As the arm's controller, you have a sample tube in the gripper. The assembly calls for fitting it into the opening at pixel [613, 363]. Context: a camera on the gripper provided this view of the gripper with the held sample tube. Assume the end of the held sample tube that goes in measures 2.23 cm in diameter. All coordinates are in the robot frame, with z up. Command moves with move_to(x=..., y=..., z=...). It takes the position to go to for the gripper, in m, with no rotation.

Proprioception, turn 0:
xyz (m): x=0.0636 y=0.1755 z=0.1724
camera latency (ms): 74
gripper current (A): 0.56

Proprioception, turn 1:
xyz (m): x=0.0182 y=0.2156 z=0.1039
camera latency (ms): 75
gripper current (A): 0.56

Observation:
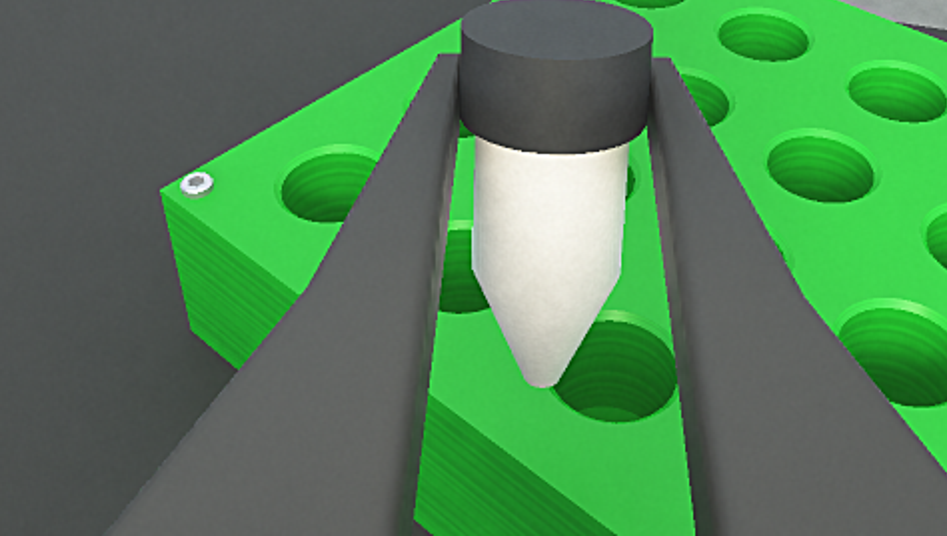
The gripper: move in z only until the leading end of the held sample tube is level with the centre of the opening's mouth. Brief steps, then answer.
Now at x=0.0182 y=0.2156 z=0.1039
Move by x=0.0000 y=0.0000 z=-0.0161
x: 0.0182 + 0.0000 = 0.0182
y: 0.2156 + 0.0000 = 0.2156
z: 0.1039 - 0.0161 = 0.0878
So: move_to(x=0.0182, y=0.2156, z=0.0878)
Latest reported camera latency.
75 ms
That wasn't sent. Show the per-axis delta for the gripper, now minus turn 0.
x=-0.0454 y=0.0401 z=-0.0685
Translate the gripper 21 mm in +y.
move_to(x=0.0182, y=0.2366, z=0.1039)
